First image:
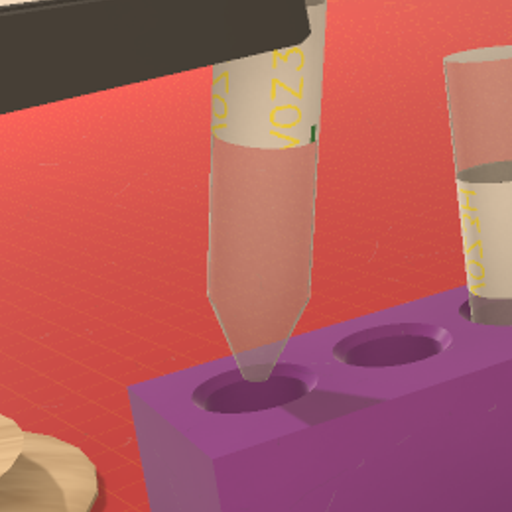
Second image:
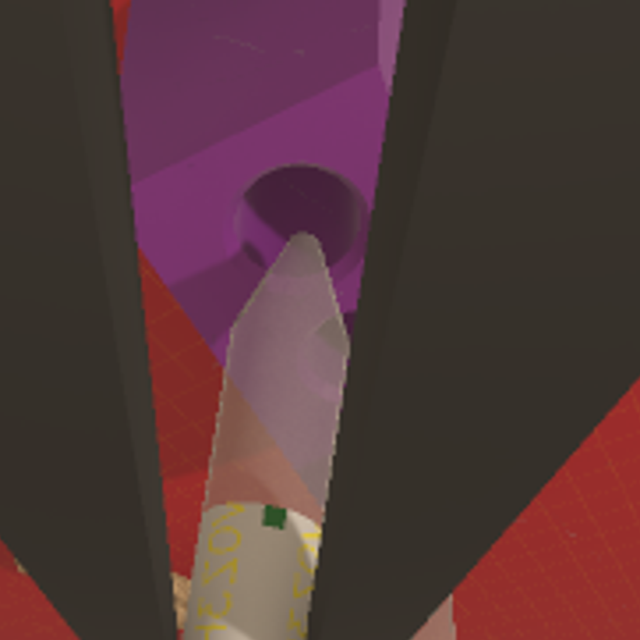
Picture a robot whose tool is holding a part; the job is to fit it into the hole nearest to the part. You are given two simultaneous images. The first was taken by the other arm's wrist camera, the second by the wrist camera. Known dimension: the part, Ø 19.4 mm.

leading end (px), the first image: x=255, y=376
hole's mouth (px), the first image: x=254, y=387
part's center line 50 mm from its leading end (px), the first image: x=265, y=128
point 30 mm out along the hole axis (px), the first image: x=231, y=239
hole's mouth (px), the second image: x=296, y=234
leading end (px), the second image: x=304, y=243
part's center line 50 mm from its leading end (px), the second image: x=260, y=533
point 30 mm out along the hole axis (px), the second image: x=290, y=383
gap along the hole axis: 2 mm
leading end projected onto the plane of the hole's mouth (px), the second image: x=304, y=235
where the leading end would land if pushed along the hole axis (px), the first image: x=256, y=384

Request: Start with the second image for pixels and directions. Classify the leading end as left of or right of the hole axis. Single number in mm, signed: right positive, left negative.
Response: 1

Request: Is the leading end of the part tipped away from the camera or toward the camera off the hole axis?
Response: toward

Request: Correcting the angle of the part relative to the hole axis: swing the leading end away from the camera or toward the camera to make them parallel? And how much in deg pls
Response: away, 11 degrees
